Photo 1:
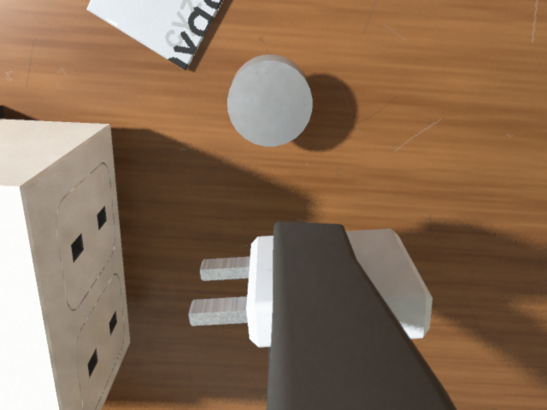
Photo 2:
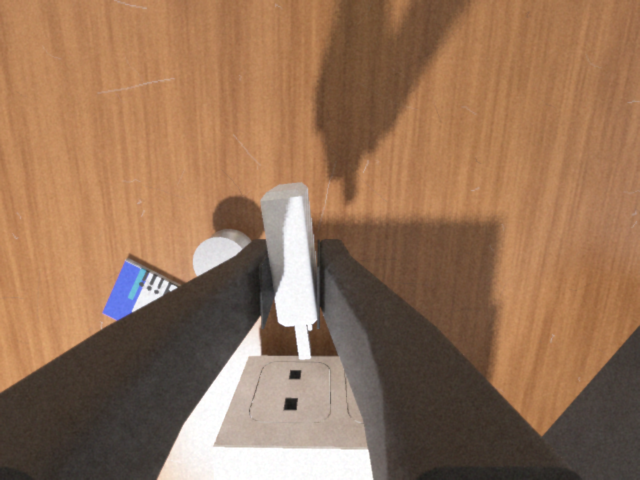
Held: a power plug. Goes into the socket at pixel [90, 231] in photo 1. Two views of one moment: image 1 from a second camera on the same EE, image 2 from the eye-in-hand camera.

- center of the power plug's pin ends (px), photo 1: [196, 289]
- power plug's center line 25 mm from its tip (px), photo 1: [281, 284]
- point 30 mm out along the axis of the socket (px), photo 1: [183, 235]
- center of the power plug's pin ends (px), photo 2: [306, 340]
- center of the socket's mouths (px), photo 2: [293, 388]
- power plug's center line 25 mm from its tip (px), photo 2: [299, 283]
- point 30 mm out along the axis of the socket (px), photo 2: [292, 332]
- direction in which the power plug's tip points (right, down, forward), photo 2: [0.11, 0.97, 0.23]
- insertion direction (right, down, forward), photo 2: [0.00, 0.97, 0.23]
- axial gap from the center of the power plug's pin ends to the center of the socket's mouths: 36.8 mm
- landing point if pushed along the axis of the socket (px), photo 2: [307, 416]
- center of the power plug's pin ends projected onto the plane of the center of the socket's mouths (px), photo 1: [70, 284]
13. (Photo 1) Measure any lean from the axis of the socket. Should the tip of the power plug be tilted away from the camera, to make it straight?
No
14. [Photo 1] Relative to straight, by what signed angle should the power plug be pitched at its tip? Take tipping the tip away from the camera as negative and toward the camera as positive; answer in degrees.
+3°
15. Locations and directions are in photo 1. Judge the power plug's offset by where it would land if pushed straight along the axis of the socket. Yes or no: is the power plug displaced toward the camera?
Yes
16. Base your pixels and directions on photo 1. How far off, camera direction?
12.5 mm too close to the camera.
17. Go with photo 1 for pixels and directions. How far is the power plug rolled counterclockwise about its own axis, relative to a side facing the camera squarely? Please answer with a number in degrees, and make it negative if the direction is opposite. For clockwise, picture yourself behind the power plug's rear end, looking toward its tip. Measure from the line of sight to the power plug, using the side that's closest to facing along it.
+33
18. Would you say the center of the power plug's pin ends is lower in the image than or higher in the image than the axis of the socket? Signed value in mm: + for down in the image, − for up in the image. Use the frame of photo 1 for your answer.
+16.4
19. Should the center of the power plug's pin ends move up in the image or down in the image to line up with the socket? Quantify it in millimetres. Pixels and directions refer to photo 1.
16.4 mm up
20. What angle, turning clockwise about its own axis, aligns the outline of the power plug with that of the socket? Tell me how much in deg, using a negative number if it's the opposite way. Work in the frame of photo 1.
+1
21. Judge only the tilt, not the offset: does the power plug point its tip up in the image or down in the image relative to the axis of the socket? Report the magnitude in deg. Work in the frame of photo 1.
6° down
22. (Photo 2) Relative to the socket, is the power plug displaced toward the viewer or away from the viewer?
Toward the viewer
